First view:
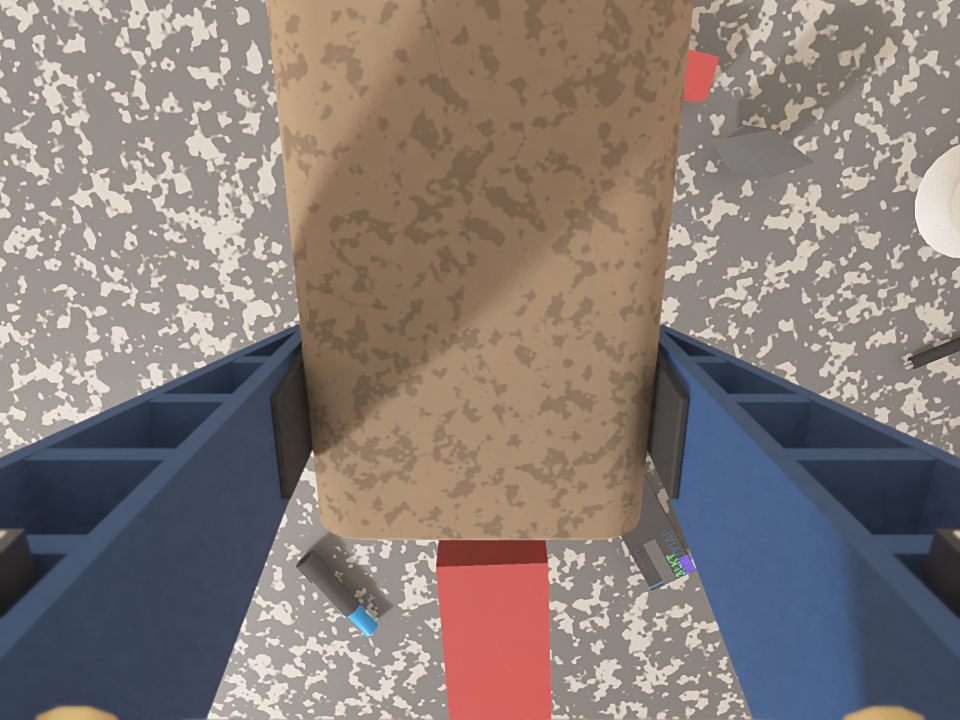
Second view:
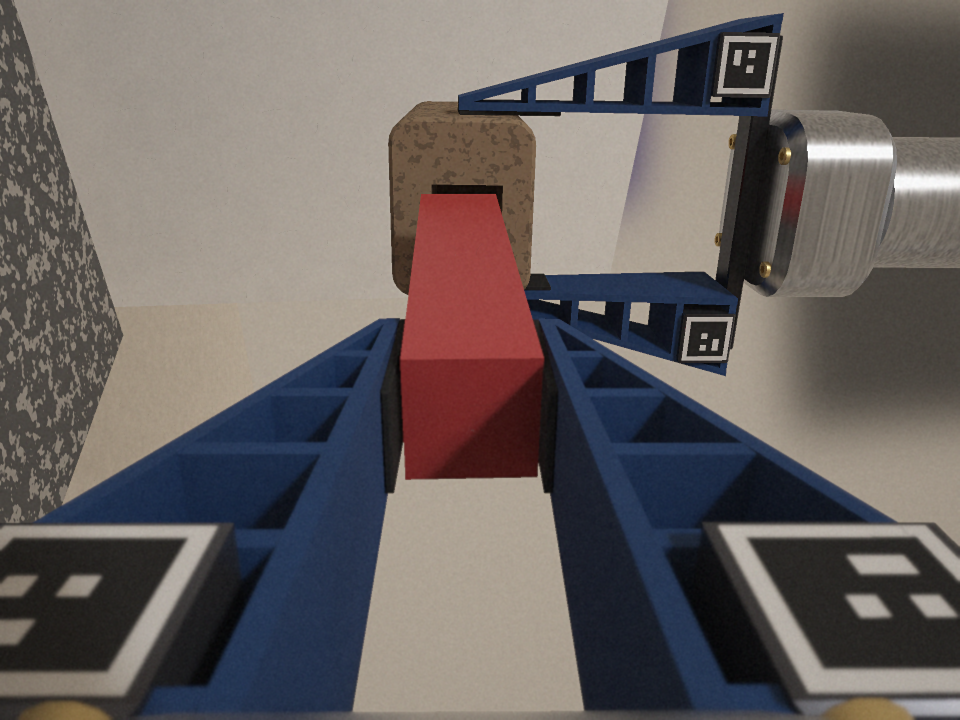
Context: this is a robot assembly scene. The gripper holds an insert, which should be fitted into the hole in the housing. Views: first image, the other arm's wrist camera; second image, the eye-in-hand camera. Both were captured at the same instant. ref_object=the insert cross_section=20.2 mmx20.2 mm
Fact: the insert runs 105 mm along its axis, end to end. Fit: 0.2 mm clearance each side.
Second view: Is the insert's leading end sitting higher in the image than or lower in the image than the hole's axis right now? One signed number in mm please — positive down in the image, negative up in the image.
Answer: 0
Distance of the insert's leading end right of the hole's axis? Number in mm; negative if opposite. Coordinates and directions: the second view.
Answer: -2
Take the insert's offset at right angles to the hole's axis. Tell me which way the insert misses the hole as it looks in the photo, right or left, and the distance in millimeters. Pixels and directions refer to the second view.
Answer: Left, 2 millimeters
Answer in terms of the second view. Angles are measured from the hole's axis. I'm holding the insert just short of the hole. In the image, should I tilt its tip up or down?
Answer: Down
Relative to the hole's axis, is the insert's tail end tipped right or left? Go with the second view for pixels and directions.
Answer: right
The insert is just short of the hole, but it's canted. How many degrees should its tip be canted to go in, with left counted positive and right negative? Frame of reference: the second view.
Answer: -1.5°
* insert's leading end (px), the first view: (491, 531)
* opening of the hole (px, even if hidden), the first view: (492, 476)
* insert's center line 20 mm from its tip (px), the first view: (496, 615)
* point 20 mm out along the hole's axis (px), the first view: (492, 565)
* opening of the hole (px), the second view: (466, 220)
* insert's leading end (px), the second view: (458, 230)
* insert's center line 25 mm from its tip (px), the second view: (460, 257)
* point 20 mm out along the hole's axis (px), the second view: (467, 235)
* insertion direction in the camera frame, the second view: [-0.02, -0.38, 0.92]
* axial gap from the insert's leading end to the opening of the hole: 14 mm
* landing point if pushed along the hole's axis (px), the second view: (459, 220)
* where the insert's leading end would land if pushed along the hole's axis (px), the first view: (492, 469)
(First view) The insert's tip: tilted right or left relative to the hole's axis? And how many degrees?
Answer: 2.9° left
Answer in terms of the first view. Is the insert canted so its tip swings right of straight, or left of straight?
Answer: Left
